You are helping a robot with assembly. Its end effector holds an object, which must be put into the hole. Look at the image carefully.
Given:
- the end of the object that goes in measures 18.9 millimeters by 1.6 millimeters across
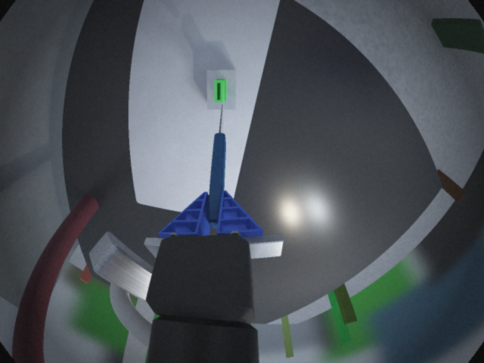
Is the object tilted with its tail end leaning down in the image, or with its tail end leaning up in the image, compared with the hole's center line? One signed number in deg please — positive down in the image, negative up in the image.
30.2

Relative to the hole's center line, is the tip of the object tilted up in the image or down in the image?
Up

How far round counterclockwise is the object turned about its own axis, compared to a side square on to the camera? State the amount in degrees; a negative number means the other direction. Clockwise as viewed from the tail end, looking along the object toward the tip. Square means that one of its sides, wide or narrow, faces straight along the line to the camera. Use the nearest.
7.5

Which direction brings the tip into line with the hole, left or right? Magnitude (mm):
Left, 7 mm

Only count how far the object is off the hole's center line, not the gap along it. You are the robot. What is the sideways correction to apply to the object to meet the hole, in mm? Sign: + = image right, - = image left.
-7 mm

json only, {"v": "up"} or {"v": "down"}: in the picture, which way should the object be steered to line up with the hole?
{"v": "up"}

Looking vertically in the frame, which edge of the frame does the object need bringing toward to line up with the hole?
The top edge

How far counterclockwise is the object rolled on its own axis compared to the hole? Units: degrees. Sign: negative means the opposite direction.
1.1

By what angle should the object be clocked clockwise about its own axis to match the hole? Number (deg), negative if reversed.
1.1

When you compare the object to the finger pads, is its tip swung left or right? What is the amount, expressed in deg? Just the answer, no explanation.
Right, 2.3°

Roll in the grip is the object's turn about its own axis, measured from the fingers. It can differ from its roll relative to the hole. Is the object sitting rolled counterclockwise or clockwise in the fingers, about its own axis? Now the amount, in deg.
Clockwise, 5.1°
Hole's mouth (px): (218, 91)
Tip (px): (223, 106)

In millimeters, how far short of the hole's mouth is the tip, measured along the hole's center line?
Unclear from nearly end-on: probably 5 to 29 mm. A side view would help.
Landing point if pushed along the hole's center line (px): (224, 104)
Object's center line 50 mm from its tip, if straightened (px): (218, 114)
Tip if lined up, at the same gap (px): (216, 92)
